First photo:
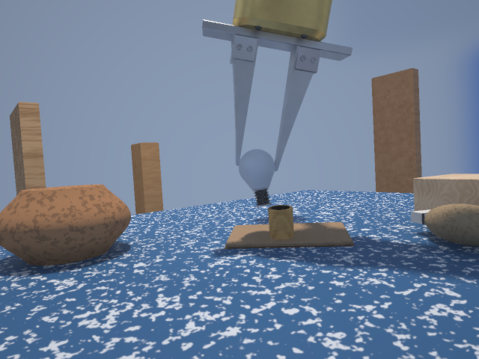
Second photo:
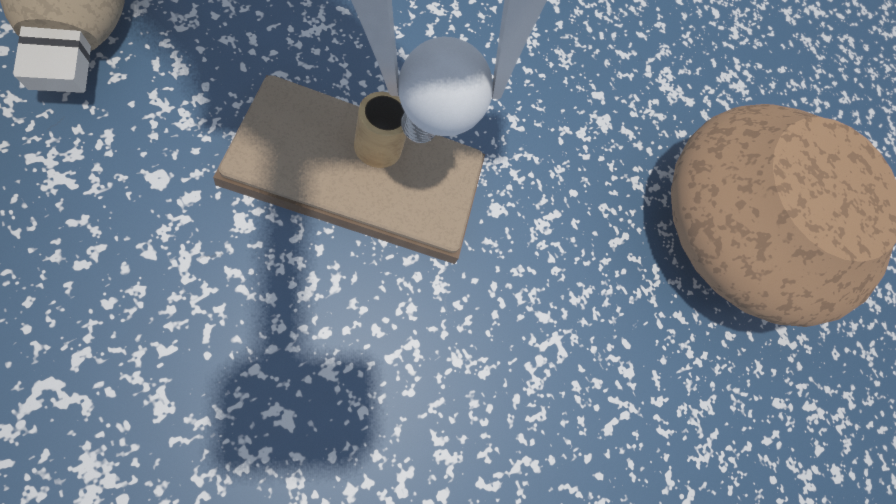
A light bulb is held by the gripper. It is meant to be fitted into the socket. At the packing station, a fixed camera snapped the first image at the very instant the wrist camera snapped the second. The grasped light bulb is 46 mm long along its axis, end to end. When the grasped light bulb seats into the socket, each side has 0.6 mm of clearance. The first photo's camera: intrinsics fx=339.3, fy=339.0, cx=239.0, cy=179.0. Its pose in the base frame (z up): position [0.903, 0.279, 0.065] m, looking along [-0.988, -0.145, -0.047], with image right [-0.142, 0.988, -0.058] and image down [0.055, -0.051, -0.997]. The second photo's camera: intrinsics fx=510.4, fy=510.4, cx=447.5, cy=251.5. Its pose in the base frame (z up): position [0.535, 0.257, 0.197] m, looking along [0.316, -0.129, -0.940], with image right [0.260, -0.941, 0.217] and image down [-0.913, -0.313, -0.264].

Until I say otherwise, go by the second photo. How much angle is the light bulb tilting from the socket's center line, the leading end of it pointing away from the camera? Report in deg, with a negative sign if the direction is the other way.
+11
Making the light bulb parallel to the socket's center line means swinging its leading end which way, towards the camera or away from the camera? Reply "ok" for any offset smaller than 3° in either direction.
Towards
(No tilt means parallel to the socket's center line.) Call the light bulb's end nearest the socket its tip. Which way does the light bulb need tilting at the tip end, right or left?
Right
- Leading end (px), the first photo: (263, 205)
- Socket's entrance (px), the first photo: (280, 207)
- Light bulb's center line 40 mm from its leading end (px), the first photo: (254, 156)
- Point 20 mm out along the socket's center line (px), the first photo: (278, 182)
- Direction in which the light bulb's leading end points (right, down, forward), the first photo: [0.18, 0.98, -0.05]
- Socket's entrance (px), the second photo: (385, 112)
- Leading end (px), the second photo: (419, 125)
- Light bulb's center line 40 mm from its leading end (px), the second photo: (454, 74)
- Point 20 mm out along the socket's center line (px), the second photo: (393, 76)
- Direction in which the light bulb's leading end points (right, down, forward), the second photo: [-0.32, 0.15, 0.94]
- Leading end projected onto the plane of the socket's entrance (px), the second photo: (418, 128)
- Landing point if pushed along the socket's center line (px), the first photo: (263, 207)
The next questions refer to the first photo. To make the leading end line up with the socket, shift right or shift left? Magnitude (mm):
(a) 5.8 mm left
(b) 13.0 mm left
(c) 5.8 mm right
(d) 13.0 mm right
d
